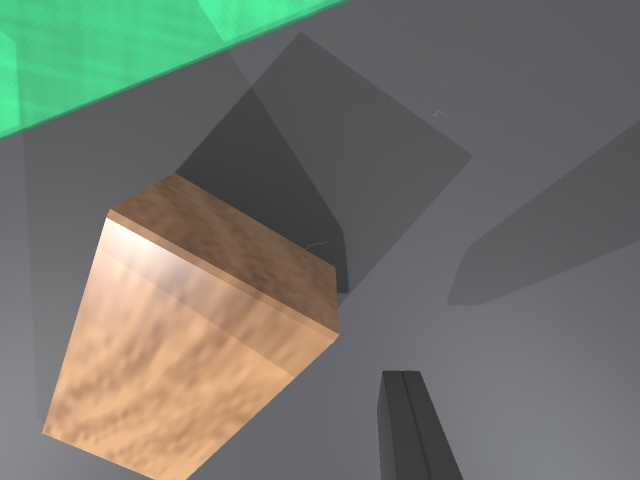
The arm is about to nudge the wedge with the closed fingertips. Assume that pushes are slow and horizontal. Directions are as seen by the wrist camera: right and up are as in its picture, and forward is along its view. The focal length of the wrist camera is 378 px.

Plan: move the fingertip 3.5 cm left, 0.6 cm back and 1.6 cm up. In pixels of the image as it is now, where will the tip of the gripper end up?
(260, 330)

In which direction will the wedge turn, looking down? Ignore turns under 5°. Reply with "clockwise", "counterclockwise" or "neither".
counterclockwise

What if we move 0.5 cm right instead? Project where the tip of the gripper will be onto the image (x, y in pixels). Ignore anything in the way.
(415, 386)

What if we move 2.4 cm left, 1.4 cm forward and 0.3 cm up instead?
(306, 356)

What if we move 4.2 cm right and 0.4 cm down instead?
(554, 400)

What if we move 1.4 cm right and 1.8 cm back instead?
(479, 419)

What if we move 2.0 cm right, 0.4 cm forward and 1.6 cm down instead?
(467, 438)
